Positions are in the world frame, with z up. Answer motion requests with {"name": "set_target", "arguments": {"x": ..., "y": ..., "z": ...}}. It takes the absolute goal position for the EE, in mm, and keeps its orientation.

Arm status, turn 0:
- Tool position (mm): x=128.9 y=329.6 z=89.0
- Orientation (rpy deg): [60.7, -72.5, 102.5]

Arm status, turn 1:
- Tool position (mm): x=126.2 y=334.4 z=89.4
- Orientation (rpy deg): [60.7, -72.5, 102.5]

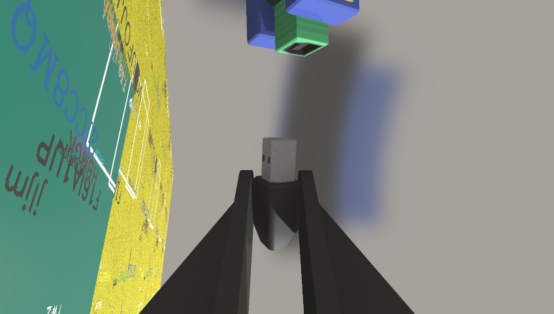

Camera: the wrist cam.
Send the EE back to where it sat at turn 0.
{"name": "set_target", "arguments": {"x": 128.9, "y": 329.6, "z": 89.0}}
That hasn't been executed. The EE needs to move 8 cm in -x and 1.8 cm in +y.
{"name": "set_target", "arguments": {"x": 46.2, "y": 352.4, "z": 89.4}}
